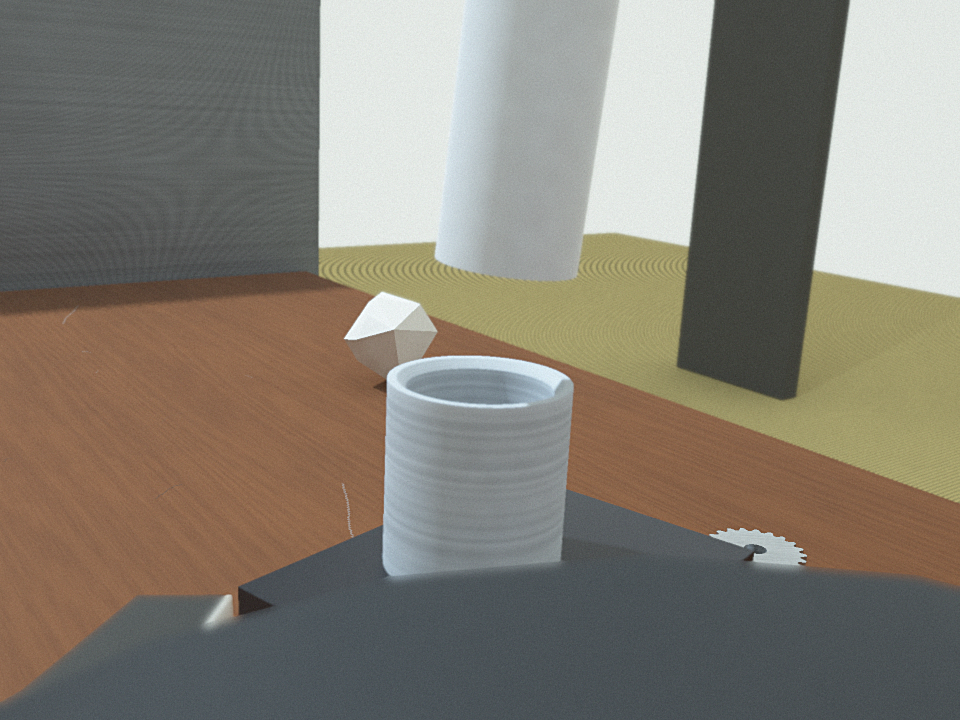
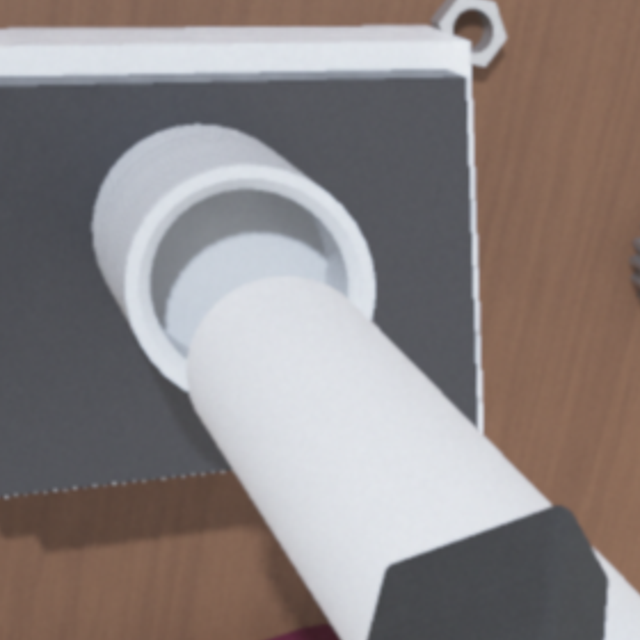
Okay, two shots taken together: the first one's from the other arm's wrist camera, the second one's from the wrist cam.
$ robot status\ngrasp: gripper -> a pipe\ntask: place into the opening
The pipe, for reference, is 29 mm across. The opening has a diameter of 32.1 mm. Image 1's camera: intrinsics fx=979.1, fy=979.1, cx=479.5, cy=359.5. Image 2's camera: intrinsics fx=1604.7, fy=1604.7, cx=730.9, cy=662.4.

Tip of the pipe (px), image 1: (506, 265)
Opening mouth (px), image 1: (480, 379)
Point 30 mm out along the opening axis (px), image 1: (487, 239)
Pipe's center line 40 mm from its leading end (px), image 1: (533, 60)
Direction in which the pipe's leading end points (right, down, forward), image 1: [-0.13, 0.96, 0.26]
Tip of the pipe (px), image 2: (284, 369)
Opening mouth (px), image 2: (254, 291)
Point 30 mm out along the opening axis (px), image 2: (295, 338)
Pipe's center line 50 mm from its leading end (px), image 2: (387, 499)
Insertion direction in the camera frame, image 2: [-0.44, -0.42, 0.79]
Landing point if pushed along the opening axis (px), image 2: (251, 327)
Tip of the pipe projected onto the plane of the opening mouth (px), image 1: (499, 386)

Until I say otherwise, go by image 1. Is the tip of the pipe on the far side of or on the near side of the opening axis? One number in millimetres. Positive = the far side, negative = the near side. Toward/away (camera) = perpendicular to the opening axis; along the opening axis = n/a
-4.4

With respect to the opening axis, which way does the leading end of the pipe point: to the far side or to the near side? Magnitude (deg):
0 degrees

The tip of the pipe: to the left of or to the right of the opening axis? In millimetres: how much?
Right, 4.0 mm

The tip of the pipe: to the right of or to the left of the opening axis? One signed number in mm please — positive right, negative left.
4.0

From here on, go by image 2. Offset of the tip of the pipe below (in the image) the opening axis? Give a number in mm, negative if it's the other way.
5.9

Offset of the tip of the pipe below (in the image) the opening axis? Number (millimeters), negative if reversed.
5.9
